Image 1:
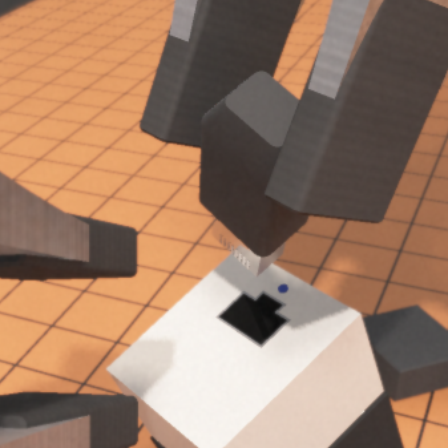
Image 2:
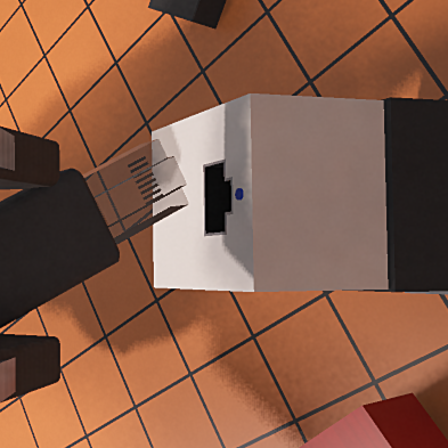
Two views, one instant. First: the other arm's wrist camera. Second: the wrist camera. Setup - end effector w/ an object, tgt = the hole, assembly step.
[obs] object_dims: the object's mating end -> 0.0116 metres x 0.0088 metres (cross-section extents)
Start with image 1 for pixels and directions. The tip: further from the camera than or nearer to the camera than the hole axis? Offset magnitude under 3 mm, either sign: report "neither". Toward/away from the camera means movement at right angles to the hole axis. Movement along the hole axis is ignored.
further
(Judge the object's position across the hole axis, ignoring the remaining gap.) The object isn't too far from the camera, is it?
Yes, it is.
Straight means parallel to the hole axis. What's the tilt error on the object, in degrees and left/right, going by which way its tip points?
12° left
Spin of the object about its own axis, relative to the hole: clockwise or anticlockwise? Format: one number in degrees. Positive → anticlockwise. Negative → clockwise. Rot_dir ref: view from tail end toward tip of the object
-2
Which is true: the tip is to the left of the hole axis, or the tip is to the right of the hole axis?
right
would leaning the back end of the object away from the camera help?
yes
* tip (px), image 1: (246, 245)
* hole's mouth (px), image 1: (252, 318)
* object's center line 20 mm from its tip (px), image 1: (255, 194)
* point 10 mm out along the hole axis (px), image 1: (237, 285)
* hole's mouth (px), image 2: (214, 198)
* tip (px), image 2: (165, 173)
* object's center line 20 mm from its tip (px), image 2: (62, 229)
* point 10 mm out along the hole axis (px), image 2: (162, 197)
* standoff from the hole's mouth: 12.5 mm
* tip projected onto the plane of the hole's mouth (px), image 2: (234, 174)
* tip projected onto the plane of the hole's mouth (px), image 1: (264, 287)
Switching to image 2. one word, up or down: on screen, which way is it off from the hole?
up
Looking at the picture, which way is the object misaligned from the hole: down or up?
Up
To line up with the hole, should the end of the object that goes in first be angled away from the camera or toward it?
toward
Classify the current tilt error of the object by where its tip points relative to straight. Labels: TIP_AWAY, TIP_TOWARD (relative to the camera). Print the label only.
TIP_AWAY
